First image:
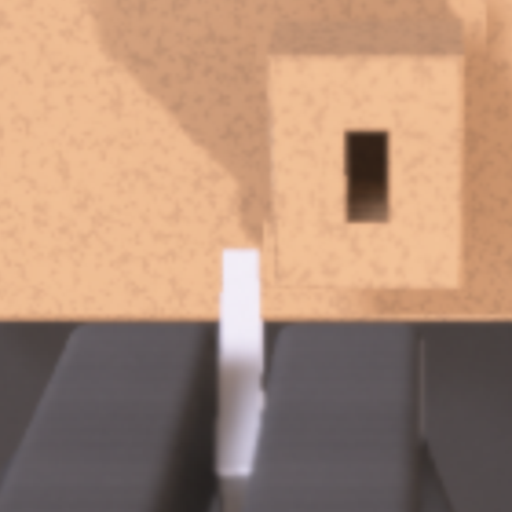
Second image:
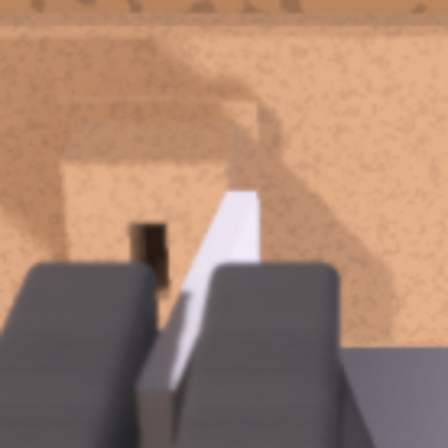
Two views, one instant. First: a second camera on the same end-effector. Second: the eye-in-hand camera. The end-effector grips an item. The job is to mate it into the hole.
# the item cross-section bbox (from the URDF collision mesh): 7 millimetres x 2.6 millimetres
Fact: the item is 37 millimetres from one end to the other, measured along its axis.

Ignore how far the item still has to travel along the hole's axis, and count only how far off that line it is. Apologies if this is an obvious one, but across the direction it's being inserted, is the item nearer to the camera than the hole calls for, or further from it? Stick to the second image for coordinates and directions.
nearer

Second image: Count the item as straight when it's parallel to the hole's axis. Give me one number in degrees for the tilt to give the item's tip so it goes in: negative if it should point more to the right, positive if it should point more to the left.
+5°

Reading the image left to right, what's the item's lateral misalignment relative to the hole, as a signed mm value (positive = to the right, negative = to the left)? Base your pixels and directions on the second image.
+7.7 mm
